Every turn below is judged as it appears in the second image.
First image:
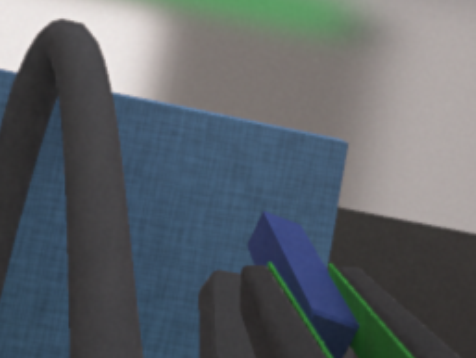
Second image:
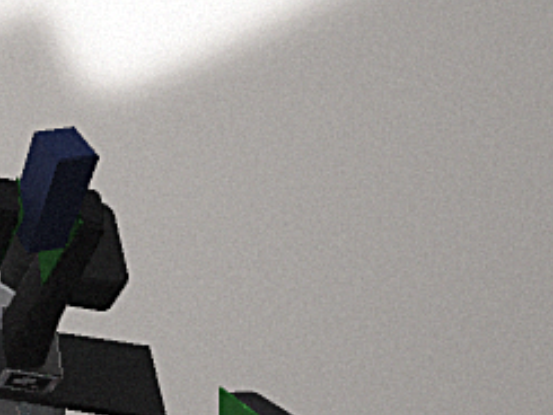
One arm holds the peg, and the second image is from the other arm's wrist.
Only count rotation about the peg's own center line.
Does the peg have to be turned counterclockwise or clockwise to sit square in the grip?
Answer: clockwise
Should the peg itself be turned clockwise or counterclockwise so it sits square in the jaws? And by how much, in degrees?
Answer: clockwise, 20°
